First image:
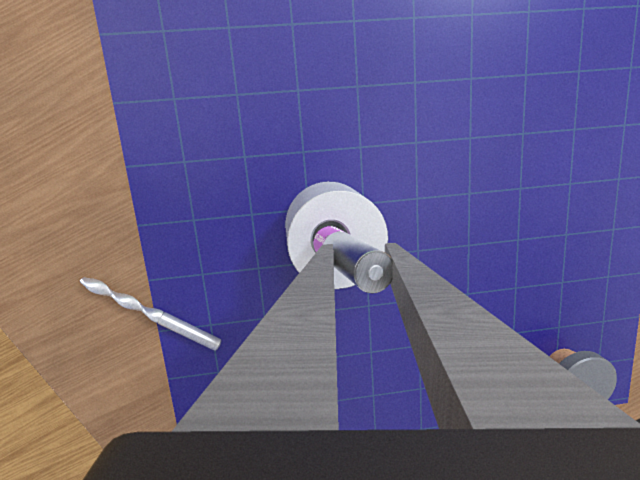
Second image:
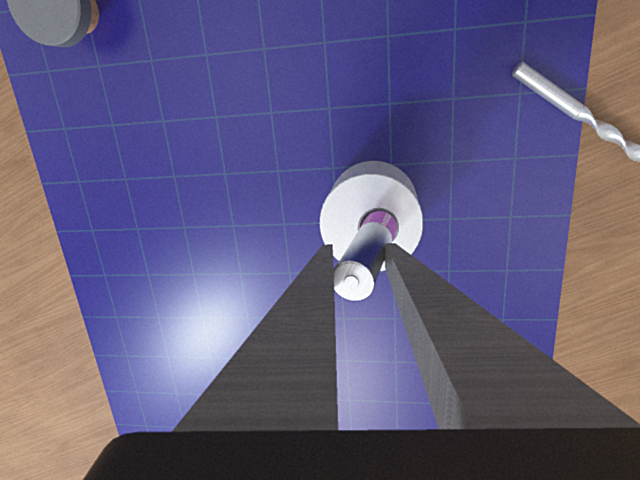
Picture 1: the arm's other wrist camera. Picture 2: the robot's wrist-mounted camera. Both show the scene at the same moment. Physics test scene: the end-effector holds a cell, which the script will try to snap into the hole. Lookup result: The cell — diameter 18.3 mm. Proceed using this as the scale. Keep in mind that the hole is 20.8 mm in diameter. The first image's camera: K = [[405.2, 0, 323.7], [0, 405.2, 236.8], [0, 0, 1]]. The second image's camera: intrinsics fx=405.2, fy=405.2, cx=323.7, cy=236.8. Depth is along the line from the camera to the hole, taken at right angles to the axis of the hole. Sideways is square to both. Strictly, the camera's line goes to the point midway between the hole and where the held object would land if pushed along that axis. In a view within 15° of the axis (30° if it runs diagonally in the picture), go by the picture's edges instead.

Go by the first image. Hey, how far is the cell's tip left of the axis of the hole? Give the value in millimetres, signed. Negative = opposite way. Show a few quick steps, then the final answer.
Tip at (329, 242), hole at (330, 239)
Gap along the axis ≈ 1.6 mm
Pushed straight in, it lands at (328, 241)
Its miss has a component of 2.9 px left
Scale that way ≈ 1.76 px/mm
Offset = 2.9 / 1.76 = 1.6 mm
Final answer: 1.6
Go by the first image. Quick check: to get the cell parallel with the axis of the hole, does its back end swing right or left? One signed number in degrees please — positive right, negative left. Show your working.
Tip at (329, 242)
50 mm back along its center line: (361, 263)
If it were straight, that would be at (343, 271)
The difference has a component of 19.6 px right
At about 2.24 px/mm, that's 19.6 / 2.24 = 8.8 mm
Its back end leans asin(8.8 / 50) = 10° that way, so its tip points left
Final answer: -10
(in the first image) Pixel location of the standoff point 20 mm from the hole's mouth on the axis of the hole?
(335, 249)
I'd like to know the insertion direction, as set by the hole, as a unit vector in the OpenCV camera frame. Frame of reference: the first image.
[-0.12, -0.24, 0.96]
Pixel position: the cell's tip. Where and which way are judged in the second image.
(380, 226)
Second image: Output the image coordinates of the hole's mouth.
(378, 227)
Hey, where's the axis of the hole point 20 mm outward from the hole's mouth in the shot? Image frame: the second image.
(377, 239)
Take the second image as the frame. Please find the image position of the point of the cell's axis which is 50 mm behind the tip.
(360, 265)
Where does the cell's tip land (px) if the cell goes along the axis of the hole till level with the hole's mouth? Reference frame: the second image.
(380, 225)
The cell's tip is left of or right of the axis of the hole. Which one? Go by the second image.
right
